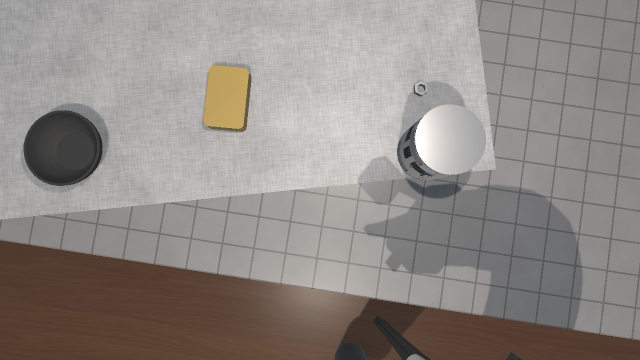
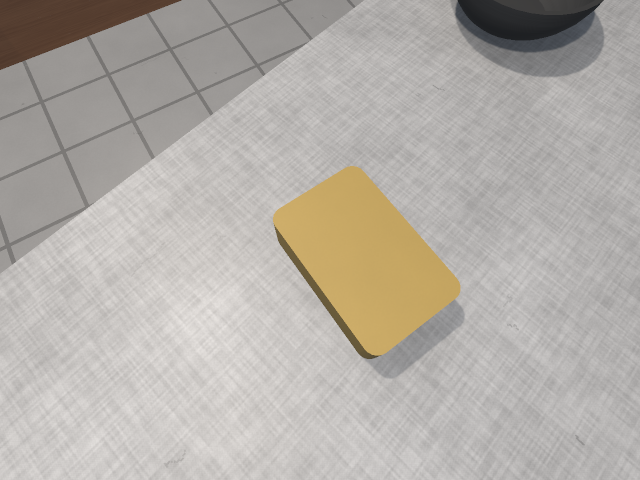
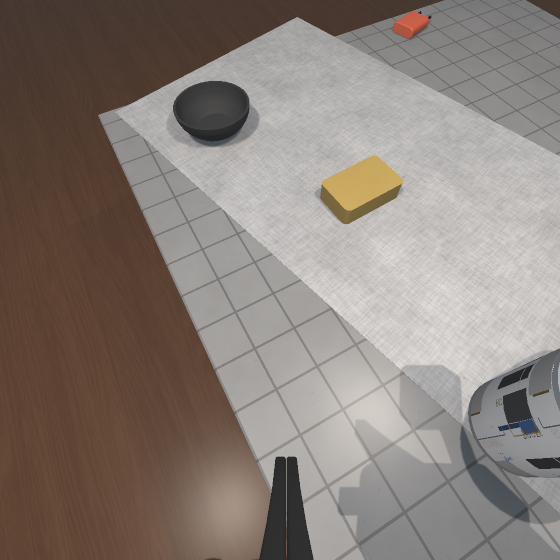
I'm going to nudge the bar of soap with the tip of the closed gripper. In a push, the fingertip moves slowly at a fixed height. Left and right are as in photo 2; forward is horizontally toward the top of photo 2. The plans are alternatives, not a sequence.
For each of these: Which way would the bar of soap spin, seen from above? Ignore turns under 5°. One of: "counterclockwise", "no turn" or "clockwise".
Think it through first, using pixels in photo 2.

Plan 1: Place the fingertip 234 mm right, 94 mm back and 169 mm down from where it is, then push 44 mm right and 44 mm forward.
Center of mass: (360, 259)
Path: (260, 314) to (357, 223)
Looking along the push, its line passes 14 mm left of the center of mass.
Pushing on the left turns it clockwise.
Answer: clockwise

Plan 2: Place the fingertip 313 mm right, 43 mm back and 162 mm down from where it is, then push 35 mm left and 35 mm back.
Center of mass: (360, 259)
Path: (430, 204) to (358, 275)
Looking along the push, its line passes 6 mm left of the center of mass.
Pushing on the left turns it clockwise.
Answer: clockwise

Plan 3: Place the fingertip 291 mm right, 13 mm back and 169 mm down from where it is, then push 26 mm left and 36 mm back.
Center of mass: (360, 259)
Path: (377, 158) to (327, 221)
Looking along the push, its line passes 24 mm right of the center of mass.
Pushing on the right turns it counterclockwise.
Answer: counterclockwise

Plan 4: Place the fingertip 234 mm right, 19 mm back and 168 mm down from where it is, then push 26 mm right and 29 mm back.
Center of mass: (360, 259)
Path: (266, 166) to (318, 218)
Looking along the push, its line passes 1 mm right of the center of mass.
That leaves almost no lever to turn it.
Answer: no turn

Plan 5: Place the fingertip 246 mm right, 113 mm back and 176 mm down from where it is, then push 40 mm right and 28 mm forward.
Center of mass: (360, 259)
Path: (286, 362) to (373, 298)
Looking along the push, its line passes 17 mm right of the center of mass.
Pushing on the right turns it counterclockwise.
Answer: counterclockwise
